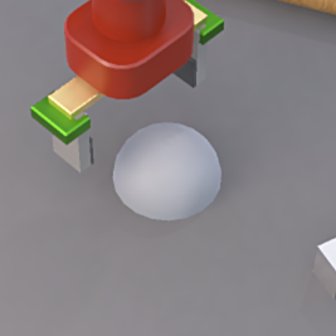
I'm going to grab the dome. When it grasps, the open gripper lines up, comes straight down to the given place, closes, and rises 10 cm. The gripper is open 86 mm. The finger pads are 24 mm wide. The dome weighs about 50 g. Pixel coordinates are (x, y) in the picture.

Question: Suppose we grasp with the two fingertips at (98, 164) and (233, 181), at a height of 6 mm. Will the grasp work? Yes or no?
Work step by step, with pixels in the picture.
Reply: Way in: clear.
The fingers overlap it by 28 mm from their tips.
Width at the pads: 66 mm
Once gripped, the pads press on it about 15° from head-on.
Weight: about 50 g
Center of mass: (167, 163), 2 mm horizontally from the middle of where it's gripped
The pads can hold that.
Answer: Yes
